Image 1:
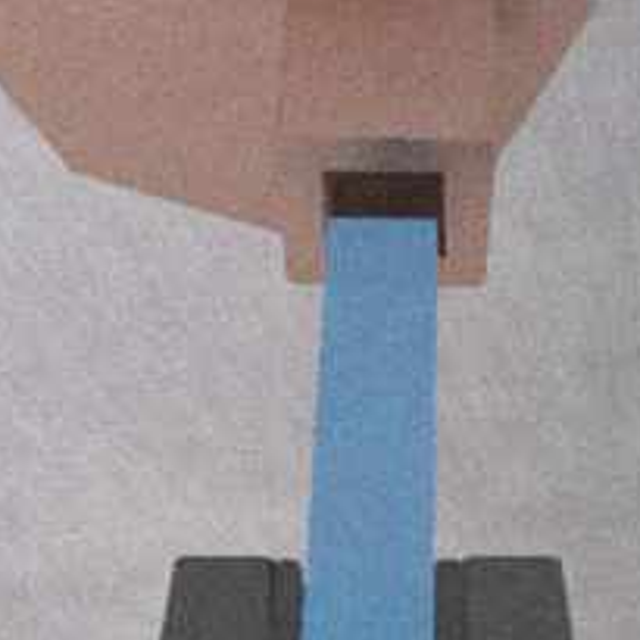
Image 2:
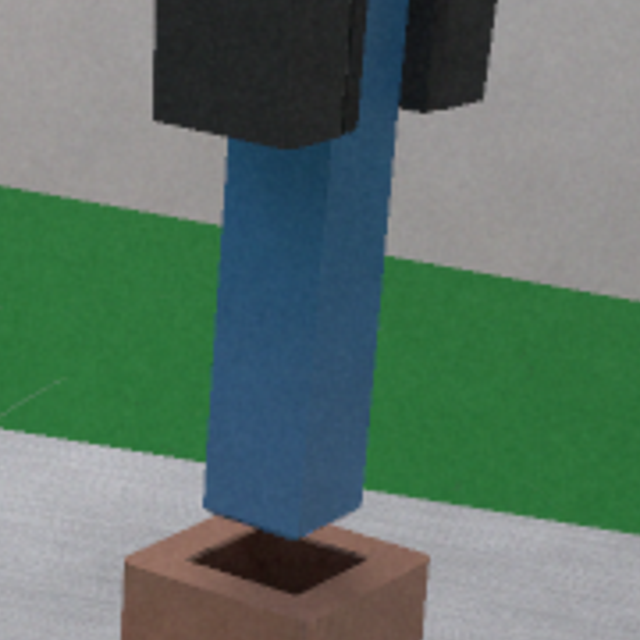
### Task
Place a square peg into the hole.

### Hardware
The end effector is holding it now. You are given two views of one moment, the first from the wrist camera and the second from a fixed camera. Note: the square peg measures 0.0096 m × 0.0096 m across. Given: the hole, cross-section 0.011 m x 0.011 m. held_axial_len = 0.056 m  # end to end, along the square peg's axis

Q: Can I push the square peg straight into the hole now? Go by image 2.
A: Yes. It's lined up and straight, so guide it straight in.
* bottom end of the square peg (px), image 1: [383, 250]
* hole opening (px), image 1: [384, 216]
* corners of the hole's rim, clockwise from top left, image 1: [322, 172], [446, 174], [442, 258], [328, 256]
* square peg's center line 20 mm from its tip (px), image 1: [377, 433]
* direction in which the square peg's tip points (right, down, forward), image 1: [0.02, -0.86, 0.51]
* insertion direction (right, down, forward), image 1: [0.02, -0.85, 0.52]
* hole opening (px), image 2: [278, 558]
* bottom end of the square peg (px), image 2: [281, 514]
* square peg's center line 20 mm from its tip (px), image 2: [300, 285]
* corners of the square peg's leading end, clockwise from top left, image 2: [212, 514], [269, 488], [350, 514], [295, 541]
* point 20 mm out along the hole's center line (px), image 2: [294, 332]
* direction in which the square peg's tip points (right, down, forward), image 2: [-0.07, 0.91, 0.40]
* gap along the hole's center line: 4.0 mm
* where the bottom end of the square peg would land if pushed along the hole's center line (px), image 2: [278, 558]
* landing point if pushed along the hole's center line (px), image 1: [384, 217]
